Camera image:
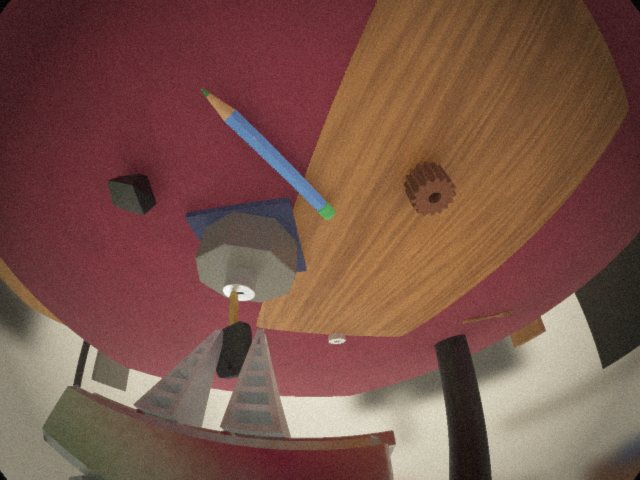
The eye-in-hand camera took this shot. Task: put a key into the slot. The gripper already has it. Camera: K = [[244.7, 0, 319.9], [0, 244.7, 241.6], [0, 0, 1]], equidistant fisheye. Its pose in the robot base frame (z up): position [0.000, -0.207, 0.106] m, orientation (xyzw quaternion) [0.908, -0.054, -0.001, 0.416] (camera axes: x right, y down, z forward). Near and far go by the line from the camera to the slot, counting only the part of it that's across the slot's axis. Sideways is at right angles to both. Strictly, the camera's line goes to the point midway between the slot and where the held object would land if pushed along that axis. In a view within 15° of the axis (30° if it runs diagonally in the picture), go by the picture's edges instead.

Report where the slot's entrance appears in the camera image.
(238, 293)
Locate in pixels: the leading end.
(233, 291)
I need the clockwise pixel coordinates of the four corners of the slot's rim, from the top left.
(233, 292), (243, 291), (244, 294), (234, 294)
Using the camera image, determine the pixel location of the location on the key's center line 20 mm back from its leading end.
(232, 324)
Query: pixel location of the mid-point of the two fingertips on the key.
(240, 333)
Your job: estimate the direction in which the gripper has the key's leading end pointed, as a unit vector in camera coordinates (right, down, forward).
[-0.16, -0.74, 0.65]
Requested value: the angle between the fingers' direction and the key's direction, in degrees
25.8
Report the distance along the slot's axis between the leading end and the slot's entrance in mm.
0.3 mm
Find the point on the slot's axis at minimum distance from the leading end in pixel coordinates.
(238, 293)
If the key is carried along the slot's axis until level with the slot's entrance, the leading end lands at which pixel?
(233, 291)
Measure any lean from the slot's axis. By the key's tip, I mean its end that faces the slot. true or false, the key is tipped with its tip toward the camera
false
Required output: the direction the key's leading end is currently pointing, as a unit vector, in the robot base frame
[-0.11, 0.01, -0.99]
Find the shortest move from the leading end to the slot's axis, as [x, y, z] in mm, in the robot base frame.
[2.1, -2.6, 0.0]
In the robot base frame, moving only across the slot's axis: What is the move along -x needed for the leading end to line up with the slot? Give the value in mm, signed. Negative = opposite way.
-2.1
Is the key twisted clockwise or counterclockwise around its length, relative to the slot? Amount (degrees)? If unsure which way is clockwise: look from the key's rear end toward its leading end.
Can't tell exactly from this view: probably between 1.0° counterclockwise and 45.0° counterclockwise. I'd look again from closer, or from another side.
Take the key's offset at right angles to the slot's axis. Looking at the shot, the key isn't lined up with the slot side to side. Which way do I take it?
Right
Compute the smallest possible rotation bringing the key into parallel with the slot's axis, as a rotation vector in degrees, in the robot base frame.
[0, -7, 0]
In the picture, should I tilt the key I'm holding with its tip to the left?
No
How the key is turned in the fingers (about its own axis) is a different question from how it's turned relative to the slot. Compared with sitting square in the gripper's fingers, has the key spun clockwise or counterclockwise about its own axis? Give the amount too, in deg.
Hard to tell from this view: somewhere between 7.0° counterclockwise and 51.0° counterclockwise. A closer look or another angle would help.
